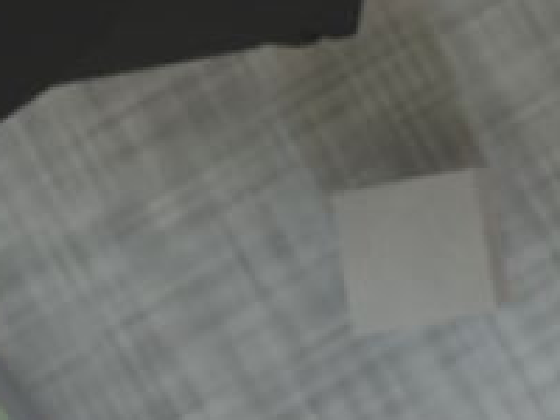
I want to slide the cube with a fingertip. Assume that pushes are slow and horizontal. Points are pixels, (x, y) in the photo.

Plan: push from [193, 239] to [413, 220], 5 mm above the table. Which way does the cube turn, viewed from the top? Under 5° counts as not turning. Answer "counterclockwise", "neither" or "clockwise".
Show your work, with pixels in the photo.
In the photo, it goes mostly right.
The center of mass is at [425, 248]. Projected to the push's height, it's at [431, 245].
The push's line passes above the center of mass.
Pushing right, above the center of mass, turns it clockwise.
Answer: clockwise
